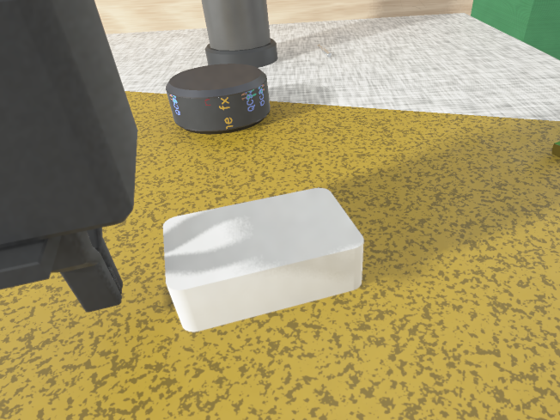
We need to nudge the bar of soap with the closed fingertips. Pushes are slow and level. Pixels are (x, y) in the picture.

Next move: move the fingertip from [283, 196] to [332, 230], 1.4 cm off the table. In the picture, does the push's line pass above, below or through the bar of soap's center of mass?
Above it

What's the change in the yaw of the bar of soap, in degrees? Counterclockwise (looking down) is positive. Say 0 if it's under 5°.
-33
